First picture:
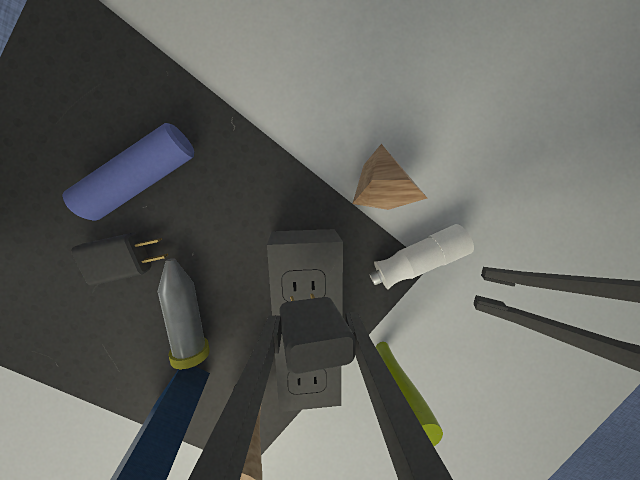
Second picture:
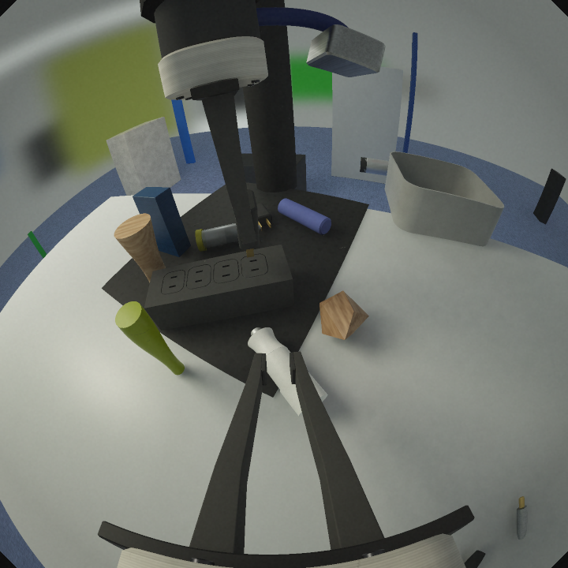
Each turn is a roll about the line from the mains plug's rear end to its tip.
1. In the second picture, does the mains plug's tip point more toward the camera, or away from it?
away
